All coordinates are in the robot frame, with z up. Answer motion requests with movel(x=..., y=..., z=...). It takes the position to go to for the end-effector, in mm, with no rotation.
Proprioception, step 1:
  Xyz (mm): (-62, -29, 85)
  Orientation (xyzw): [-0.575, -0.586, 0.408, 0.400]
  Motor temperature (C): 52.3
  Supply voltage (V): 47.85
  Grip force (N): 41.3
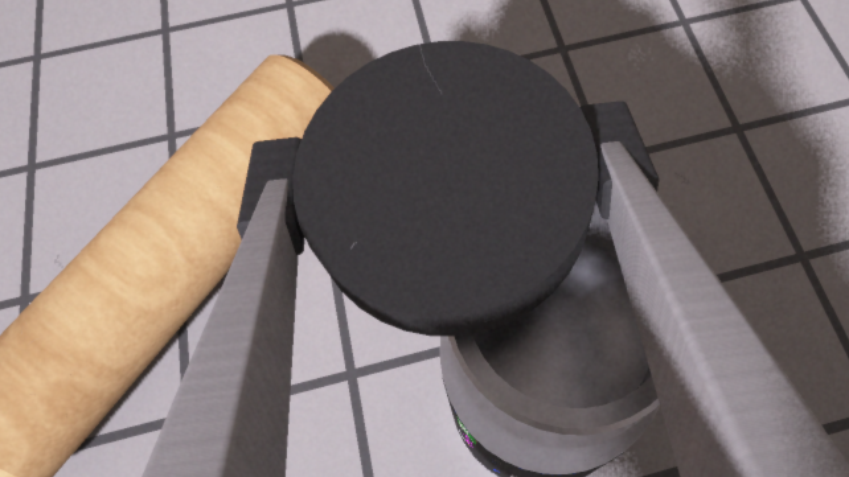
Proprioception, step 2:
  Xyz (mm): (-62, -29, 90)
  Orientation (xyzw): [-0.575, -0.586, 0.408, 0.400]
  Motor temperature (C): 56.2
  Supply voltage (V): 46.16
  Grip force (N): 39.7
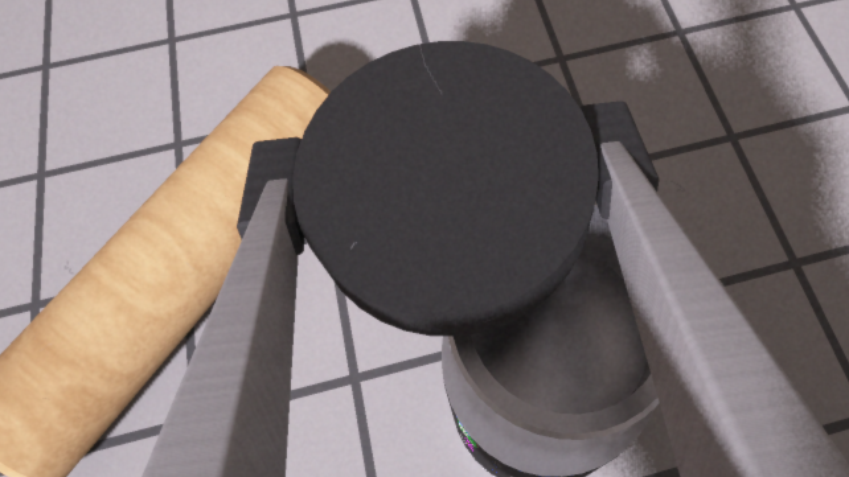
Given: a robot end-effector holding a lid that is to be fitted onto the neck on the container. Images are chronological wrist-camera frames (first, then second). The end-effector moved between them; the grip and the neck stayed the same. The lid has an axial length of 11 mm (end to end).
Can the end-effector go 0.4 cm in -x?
movel(x=-66, y=-29, z=90)

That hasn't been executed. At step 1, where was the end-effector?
(-62, -29, 85)

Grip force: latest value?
39.7 N
